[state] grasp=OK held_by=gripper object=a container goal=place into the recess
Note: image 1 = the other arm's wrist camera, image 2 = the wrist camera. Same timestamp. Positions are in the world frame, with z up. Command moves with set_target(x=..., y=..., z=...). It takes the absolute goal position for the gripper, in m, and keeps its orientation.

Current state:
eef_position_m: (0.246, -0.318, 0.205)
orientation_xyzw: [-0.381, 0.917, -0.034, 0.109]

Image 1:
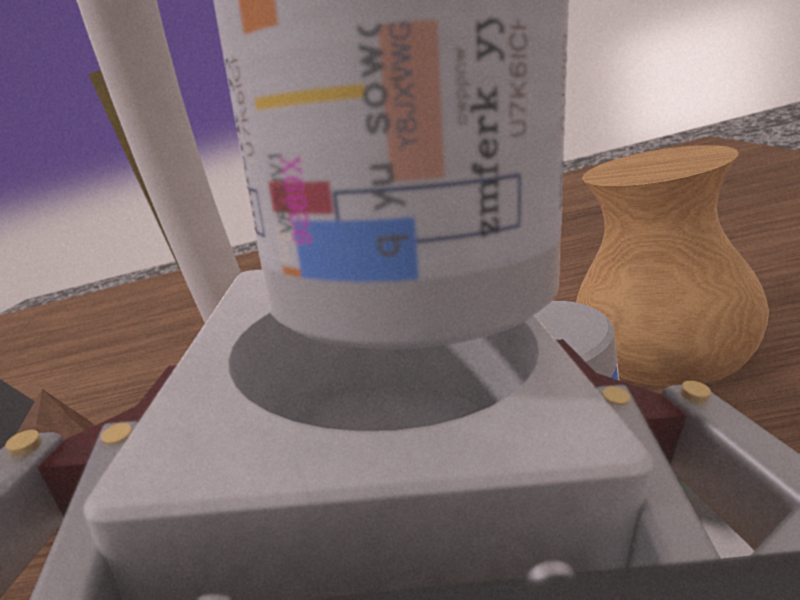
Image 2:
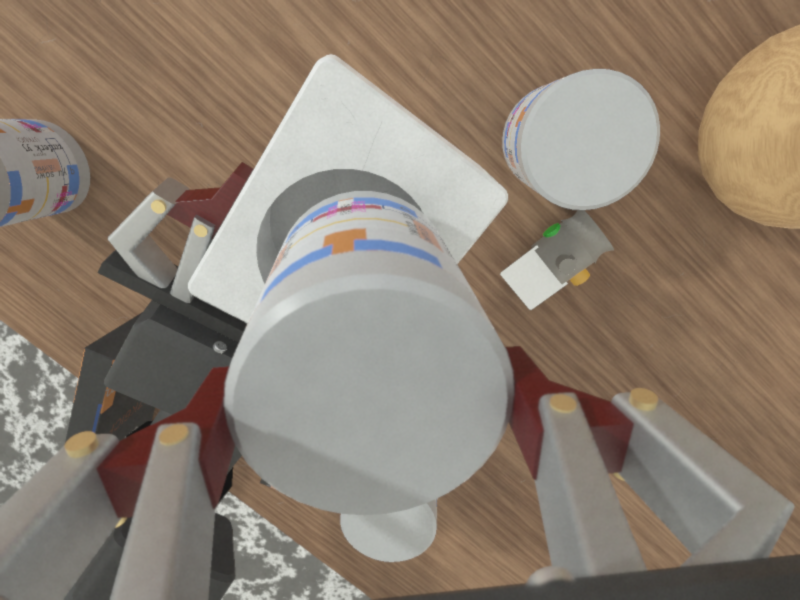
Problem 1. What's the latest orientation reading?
[-0.381, 0.917, -0.034, 0.109]

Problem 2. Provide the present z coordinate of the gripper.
0.205 m

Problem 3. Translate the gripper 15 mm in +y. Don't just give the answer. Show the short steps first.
Now at (0.246, -0.318, 0.205)
Move by (0.000, 0.015, 0.000)
x: 0.246 + 0.000 = 0.246
y: -0.318 + 0.015 = -0.303
z: 0.205 + 0.000 = 0.205
So: set_target(x=0.246, y=-0.303, z=0.205)
